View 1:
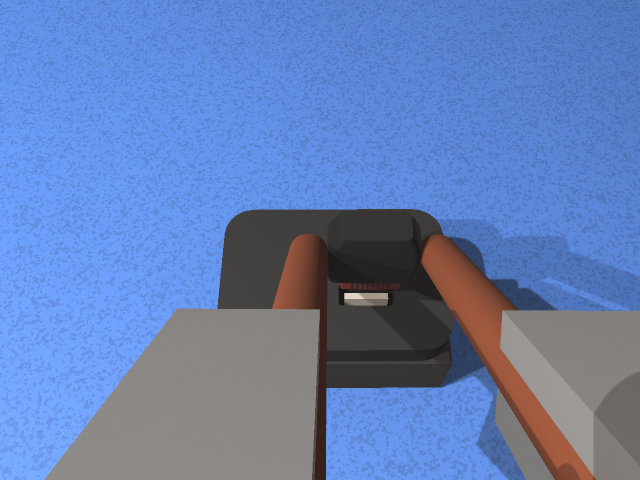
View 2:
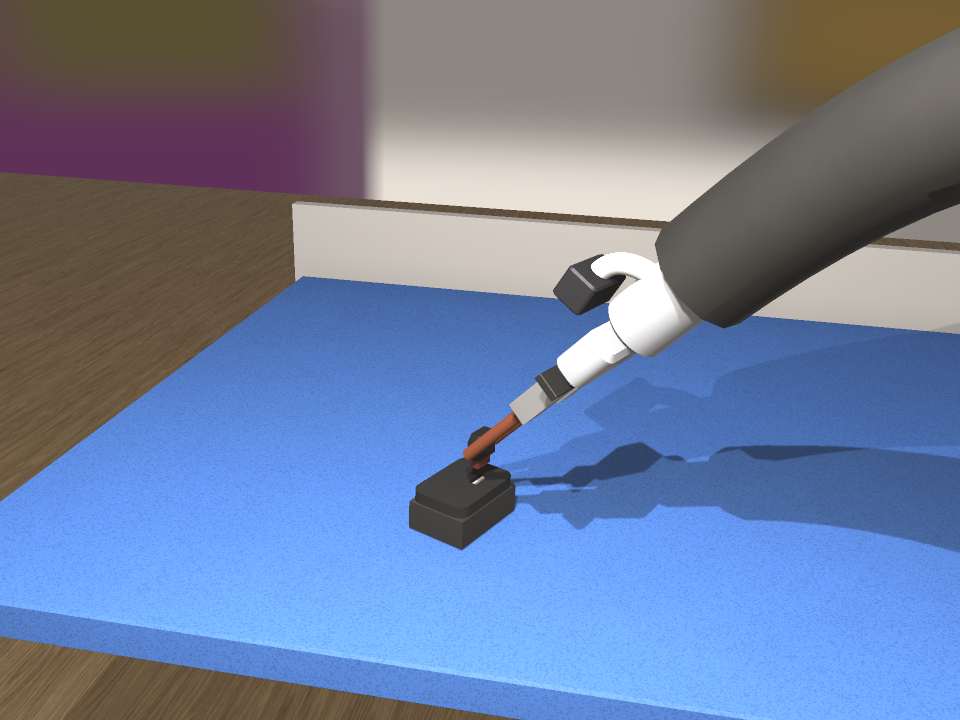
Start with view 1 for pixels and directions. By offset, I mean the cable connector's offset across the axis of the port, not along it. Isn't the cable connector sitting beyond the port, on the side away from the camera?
No
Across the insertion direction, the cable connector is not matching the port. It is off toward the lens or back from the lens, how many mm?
Toward the lens, 2 mm.
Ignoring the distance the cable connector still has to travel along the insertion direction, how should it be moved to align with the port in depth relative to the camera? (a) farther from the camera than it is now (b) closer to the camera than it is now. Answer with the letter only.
a
